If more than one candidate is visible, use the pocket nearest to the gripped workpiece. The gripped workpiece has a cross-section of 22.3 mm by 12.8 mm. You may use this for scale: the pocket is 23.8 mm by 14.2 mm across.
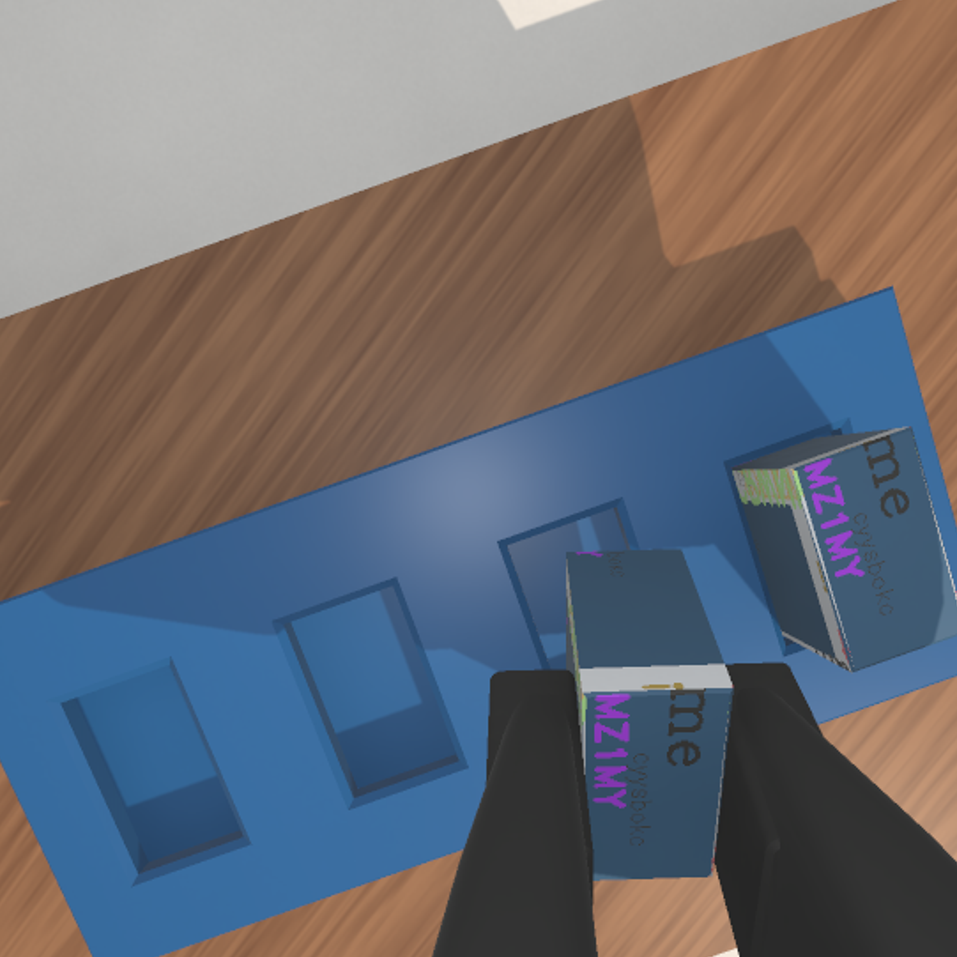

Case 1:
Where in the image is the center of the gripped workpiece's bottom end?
(620, 635)

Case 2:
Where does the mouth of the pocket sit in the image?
(593, 617)

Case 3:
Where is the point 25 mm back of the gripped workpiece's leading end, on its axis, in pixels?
(649, 776)

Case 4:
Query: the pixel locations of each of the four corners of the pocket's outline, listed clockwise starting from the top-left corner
(507, 546), (617, 507), (677, 686), (570, 724)

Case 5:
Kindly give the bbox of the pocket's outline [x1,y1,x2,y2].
[507, 507, 677, 724]

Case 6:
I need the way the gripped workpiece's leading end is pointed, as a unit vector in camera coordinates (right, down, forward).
[-0.02, -0.50, 0.86]

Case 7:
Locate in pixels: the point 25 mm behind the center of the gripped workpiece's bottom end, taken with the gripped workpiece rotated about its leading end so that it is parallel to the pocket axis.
(661, 685)

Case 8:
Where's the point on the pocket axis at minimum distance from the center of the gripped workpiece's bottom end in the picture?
(599, 625)

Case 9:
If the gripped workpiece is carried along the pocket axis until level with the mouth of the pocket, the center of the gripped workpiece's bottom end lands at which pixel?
(613, 626)

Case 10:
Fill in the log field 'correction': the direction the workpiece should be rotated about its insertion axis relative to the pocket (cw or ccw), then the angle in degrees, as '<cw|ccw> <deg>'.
ccw 17

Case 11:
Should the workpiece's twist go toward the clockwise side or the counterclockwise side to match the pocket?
counterclockwise

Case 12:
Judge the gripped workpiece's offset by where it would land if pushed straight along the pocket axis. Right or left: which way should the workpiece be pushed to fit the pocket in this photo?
It should be pushed to the left.

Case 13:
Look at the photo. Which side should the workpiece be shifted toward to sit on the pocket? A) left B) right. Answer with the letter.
A

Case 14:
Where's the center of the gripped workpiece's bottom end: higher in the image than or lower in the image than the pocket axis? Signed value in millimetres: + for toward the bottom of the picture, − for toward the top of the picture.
1.1

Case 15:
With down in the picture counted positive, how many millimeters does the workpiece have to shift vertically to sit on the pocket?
-1.1 mm

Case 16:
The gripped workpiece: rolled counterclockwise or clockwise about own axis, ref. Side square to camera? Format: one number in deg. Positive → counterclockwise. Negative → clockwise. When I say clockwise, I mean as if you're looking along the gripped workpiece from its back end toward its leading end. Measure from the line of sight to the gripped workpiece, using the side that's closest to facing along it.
-11

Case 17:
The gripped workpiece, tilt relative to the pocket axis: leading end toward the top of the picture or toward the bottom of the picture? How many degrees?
up, 21°

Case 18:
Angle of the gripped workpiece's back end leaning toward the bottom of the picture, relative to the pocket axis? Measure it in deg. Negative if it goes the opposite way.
21
